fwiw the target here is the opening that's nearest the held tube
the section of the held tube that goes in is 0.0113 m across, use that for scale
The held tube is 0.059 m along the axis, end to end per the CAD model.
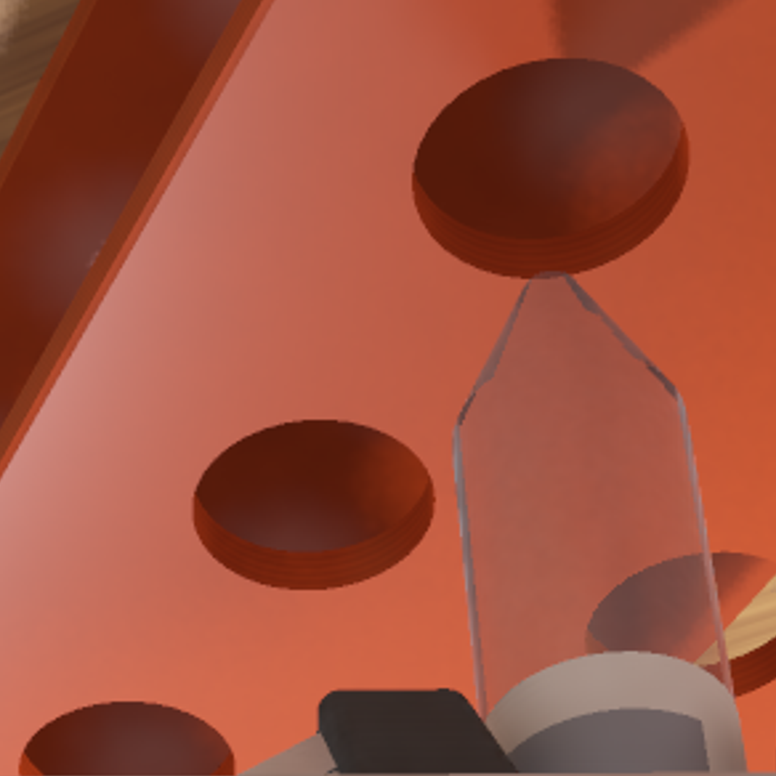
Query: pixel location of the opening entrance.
[550, 172]

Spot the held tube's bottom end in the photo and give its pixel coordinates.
[550, 292]

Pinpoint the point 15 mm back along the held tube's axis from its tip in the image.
[578, 509]

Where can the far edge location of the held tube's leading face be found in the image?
[553, 313]

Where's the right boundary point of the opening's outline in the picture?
[689, 148]

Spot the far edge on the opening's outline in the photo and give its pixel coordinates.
[564, 276]

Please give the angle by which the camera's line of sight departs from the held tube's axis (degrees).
42

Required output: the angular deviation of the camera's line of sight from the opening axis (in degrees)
40

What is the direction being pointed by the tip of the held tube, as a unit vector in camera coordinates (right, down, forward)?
[-0.01, -0.81, 0.58]

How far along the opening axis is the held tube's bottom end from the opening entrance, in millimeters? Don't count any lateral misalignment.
8.4 mm

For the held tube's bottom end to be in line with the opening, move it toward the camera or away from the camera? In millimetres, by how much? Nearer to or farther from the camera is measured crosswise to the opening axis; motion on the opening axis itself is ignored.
0.4 mm toward

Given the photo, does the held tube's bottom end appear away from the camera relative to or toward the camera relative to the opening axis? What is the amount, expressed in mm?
0.4 mm away

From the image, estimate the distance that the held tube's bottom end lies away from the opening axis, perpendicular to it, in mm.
0.9
